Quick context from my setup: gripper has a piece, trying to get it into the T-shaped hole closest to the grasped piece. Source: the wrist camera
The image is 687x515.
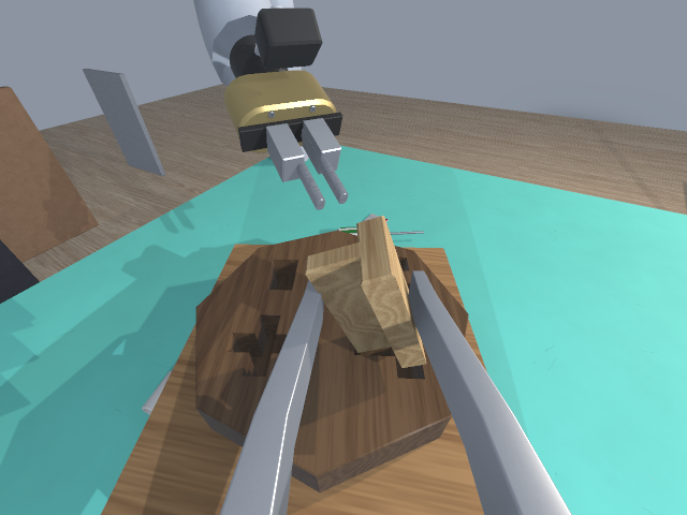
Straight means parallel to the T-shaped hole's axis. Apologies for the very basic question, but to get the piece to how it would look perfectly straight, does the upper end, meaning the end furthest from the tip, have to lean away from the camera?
Yes

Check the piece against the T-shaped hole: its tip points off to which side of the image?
Right

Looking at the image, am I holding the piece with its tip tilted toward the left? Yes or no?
No

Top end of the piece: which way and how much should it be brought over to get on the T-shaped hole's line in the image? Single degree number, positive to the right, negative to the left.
18°

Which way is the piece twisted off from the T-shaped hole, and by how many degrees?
Counterclockwise, 2°
